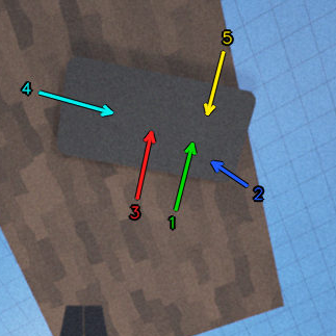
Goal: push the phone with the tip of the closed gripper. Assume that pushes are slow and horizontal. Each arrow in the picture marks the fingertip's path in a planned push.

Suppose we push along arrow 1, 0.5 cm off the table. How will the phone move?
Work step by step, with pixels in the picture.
The push goes from [176, 209] to [192, 144].
In the picture, it goes mostly up.
The center of mass is at [154, 124].
The push's line passes right of the center of mass.
Pushing up, right of the center of mass, turns it counterclockwise.
Answer: It slides, and turns counterclockwise by about 20° (seen from above).
